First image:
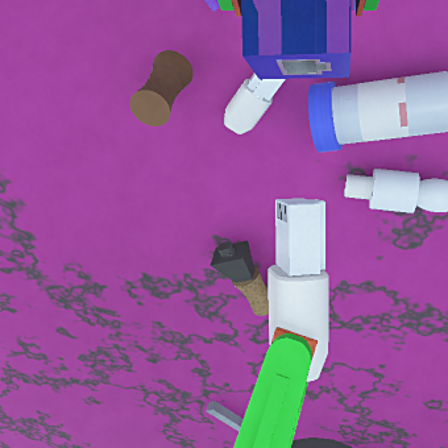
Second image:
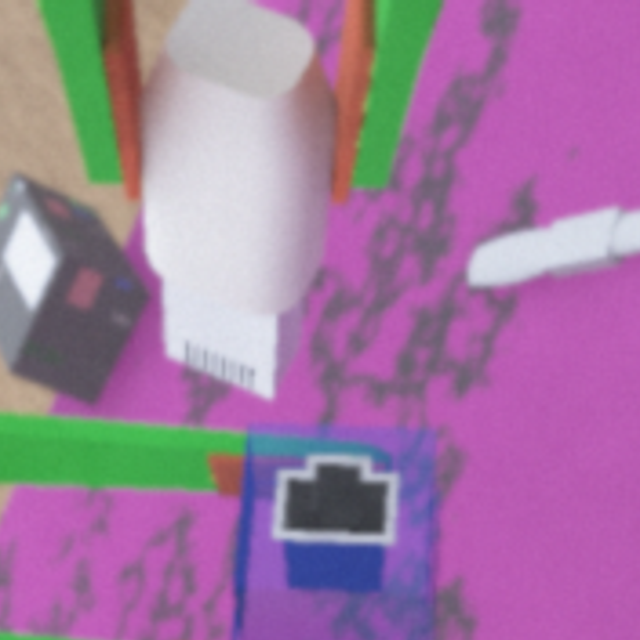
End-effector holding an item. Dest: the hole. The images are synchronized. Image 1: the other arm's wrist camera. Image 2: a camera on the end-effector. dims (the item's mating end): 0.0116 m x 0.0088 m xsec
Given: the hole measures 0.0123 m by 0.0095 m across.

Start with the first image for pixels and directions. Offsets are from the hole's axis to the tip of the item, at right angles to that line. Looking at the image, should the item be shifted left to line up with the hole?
No
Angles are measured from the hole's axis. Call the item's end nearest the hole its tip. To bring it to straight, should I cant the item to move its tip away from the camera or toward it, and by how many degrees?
Tip away from the camera, 5°
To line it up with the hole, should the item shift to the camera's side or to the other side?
the other side
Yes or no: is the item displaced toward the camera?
Yes
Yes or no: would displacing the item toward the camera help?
No
